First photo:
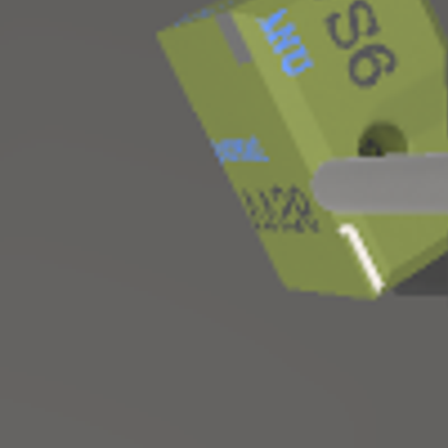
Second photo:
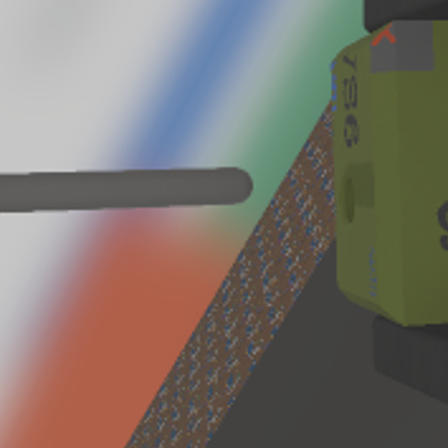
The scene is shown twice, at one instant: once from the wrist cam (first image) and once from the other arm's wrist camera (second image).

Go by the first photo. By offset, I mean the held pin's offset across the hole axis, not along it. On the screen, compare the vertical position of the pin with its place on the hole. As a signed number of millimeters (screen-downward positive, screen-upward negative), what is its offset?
+3.6 mm

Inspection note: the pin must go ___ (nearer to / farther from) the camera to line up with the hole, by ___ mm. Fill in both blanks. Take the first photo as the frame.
Farther from, 12.6 mm

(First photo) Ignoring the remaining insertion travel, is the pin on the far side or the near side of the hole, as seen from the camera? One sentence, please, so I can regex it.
It is on the near side.

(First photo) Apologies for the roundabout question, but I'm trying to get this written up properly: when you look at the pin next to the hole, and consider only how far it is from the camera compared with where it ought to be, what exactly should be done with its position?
Move it farther from the camera
